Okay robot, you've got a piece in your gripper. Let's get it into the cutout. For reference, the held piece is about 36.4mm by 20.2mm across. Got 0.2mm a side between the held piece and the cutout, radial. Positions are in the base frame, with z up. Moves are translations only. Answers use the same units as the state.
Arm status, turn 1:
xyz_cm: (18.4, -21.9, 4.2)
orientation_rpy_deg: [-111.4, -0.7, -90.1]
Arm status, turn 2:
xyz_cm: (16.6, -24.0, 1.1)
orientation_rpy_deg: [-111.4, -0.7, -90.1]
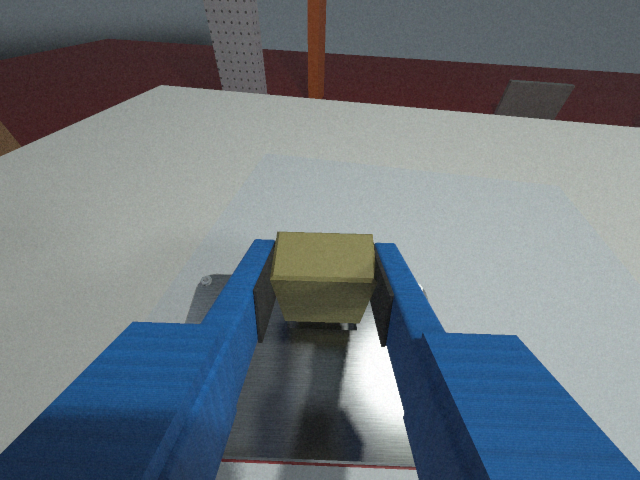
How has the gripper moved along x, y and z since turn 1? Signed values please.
(-1.8, -2.1, -3.1)
